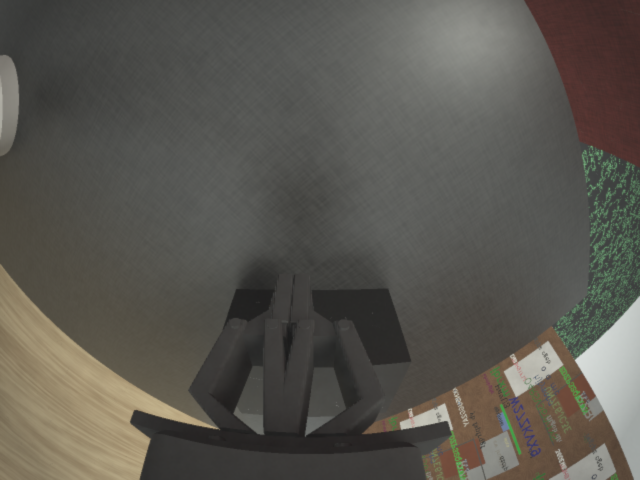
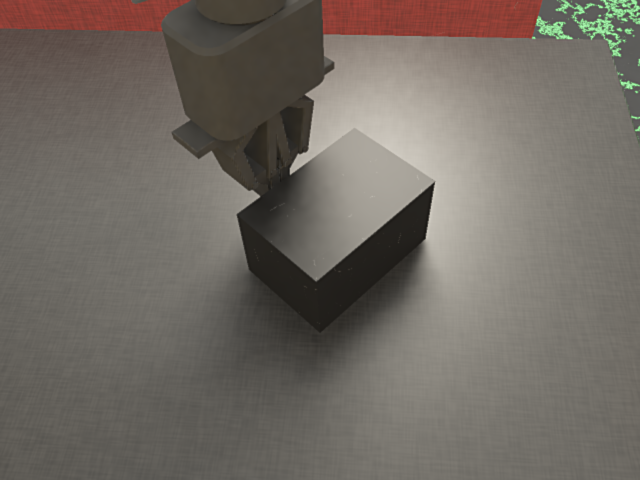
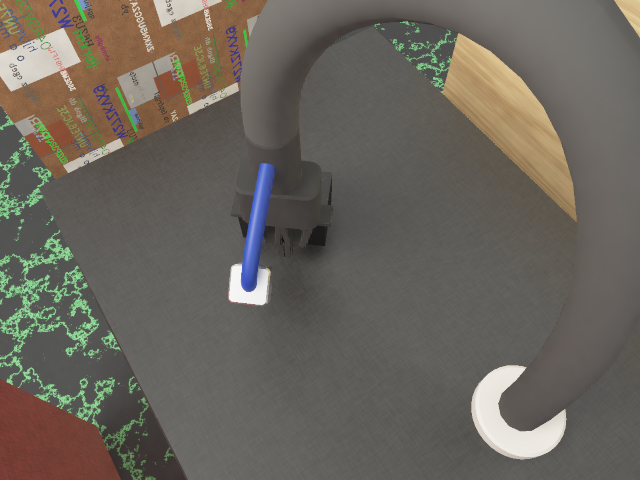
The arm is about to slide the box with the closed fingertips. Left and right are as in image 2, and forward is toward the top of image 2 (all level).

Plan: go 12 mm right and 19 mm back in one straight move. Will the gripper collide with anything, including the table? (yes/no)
yes
